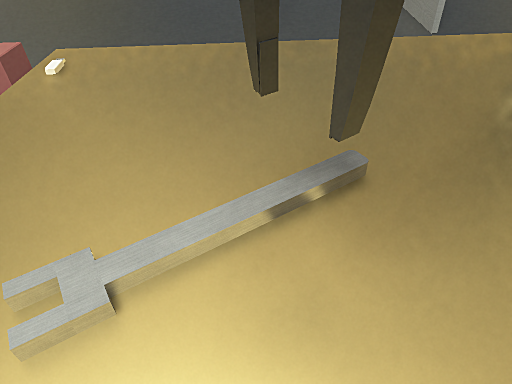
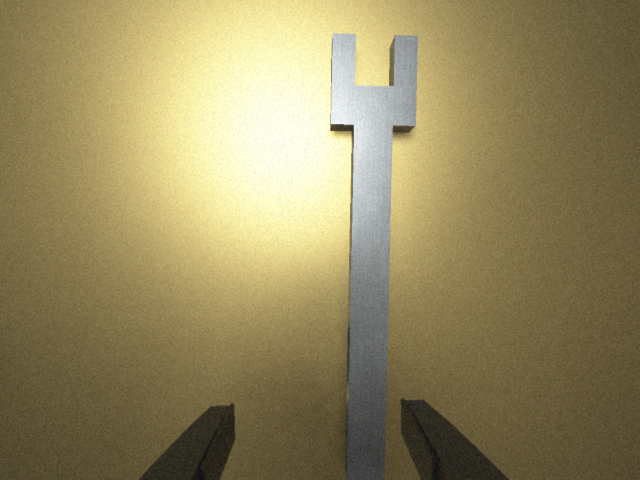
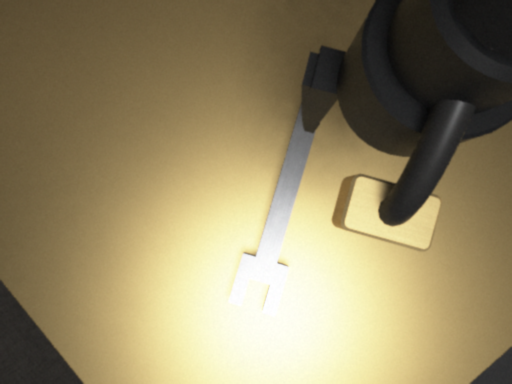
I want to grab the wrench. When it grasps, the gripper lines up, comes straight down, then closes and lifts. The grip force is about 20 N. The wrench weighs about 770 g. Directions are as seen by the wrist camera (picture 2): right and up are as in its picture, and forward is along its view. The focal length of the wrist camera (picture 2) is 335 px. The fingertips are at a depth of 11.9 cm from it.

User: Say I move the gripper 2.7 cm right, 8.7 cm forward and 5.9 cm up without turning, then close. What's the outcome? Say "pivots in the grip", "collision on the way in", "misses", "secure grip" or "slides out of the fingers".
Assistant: secure grip

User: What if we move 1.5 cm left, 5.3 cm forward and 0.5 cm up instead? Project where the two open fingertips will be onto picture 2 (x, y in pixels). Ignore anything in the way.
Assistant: (232, 355) and (346, 351)

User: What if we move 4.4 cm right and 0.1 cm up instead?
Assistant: (358, 417) and (523, 412)

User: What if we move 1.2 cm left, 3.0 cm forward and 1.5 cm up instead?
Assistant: (226, 351) and (358, 347)
